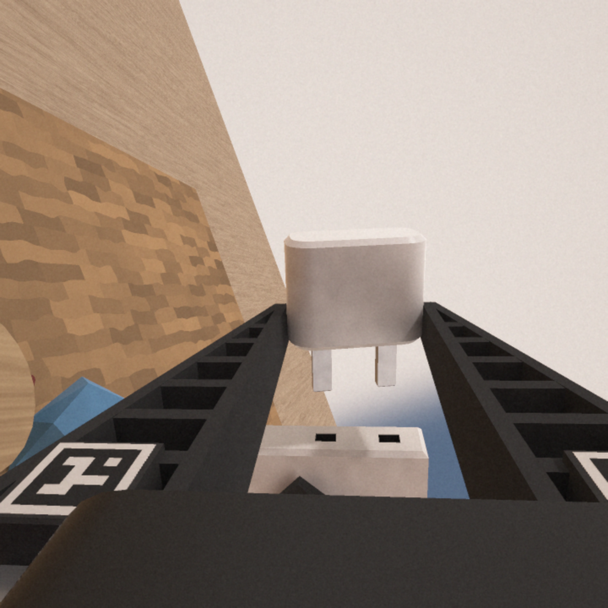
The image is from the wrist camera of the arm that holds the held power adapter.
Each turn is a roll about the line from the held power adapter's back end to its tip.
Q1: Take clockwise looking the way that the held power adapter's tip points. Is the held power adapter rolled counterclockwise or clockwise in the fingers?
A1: counterclockwise
